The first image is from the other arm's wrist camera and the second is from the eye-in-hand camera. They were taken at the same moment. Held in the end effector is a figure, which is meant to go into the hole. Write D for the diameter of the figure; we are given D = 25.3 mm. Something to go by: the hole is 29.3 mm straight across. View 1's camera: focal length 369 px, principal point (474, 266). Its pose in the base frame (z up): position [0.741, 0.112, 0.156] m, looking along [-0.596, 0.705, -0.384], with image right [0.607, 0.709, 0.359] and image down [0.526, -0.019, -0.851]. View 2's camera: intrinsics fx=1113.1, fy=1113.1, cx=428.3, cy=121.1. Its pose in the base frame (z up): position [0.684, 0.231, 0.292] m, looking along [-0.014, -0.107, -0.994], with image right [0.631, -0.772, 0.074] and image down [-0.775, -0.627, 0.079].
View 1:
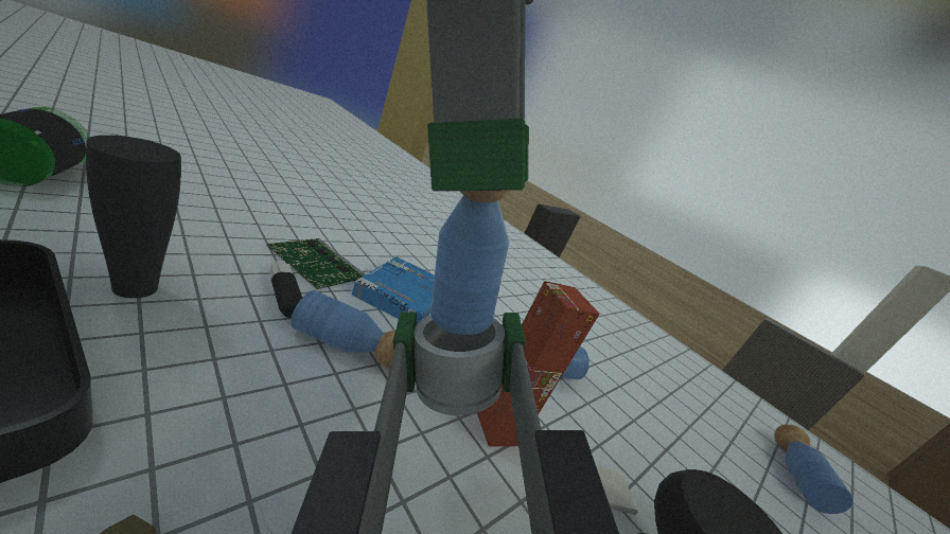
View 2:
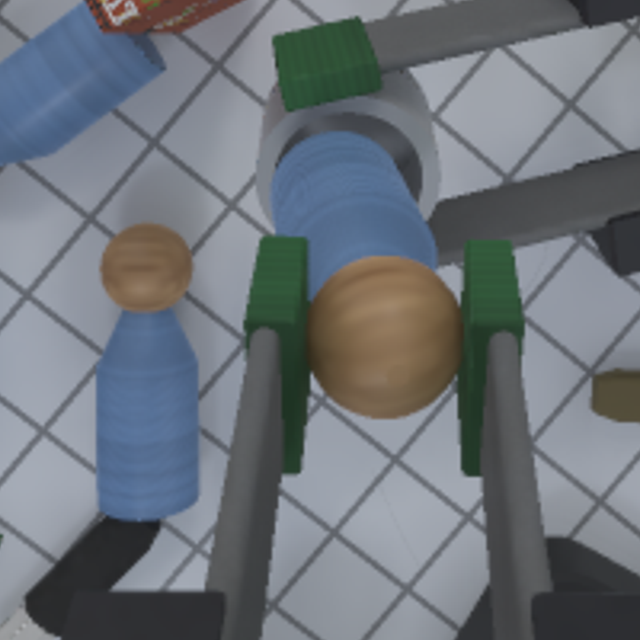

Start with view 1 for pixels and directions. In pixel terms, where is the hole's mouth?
(459, 330)
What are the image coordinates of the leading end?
(461, 315)
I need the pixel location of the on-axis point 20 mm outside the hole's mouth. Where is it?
(460, 285)
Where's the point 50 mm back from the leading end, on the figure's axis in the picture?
(480, 196)
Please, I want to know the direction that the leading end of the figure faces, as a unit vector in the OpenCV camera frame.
[-0.15, 0.86, 0.48]
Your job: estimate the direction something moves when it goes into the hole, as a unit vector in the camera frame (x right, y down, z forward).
[-0.03, 0.93, 0.36]
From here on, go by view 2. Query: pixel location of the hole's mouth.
(348, 180)
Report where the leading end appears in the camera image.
(335, 193)
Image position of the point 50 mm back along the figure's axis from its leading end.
(374, 305)
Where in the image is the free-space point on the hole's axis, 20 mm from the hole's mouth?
(350, 231)
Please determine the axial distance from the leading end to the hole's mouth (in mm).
6 mm
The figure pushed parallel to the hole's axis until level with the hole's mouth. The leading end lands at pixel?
(335, 179)
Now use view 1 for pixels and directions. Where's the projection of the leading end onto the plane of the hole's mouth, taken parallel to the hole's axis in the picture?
(461, 327)
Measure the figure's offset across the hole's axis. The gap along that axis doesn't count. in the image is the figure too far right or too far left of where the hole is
too far right
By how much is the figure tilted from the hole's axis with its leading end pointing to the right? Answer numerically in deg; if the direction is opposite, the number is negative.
-7
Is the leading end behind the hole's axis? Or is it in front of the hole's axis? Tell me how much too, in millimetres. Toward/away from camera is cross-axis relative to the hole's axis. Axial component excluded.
Behind, 2 mm
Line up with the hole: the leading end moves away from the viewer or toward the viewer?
Toward
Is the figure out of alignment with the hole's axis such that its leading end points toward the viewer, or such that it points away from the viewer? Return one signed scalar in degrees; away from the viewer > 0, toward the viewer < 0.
8
